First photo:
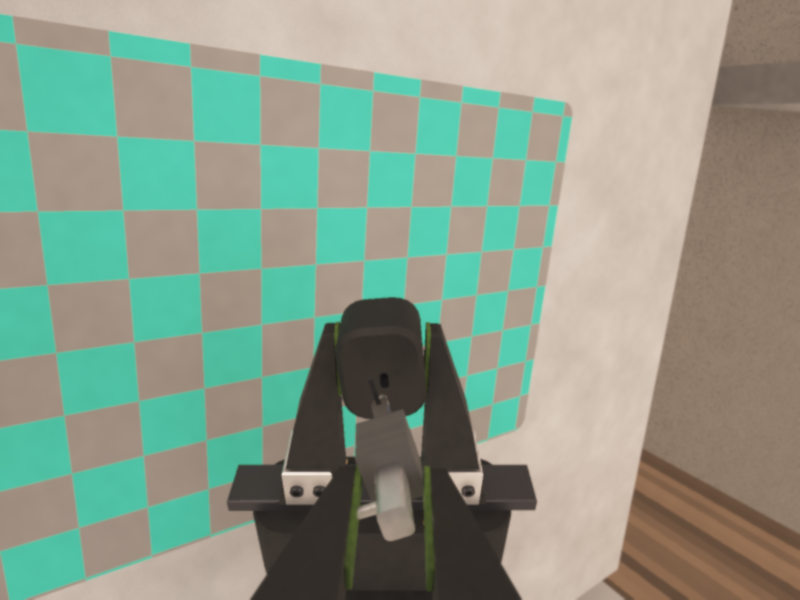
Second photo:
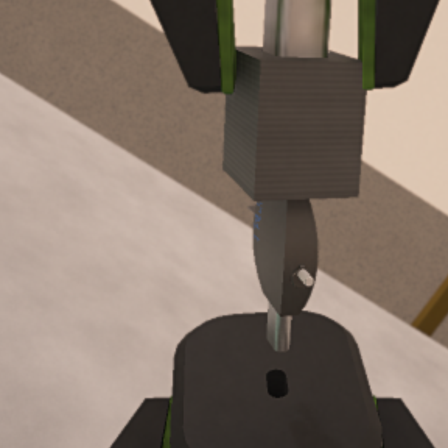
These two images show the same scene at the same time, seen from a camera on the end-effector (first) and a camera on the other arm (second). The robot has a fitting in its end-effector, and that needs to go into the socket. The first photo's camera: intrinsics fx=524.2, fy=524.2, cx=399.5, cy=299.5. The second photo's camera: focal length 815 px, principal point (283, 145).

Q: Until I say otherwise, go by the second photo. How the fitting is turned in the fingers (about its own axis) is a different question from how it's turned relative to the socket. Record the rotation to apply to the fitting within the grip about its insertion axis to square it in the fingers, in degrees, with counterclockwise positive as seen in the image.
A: -18°
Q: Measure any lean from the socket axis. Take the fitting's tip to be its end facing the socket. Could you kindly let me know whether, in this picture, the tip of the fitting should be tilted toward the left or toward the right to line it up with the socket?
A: The tip should be tilted toward the right.
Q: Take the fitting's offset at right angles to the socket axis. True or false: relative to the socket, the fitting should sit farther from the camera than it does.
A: True
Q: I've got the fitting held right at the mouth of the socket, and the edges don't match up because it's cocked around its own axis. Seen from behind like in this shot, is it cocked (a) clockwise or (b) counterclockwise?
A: b
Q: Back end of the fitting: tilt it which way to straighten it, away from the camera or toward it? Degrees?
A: Toward the camera, 11°
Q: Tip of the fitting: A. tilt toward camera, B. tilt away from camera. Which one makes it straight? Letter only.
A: B
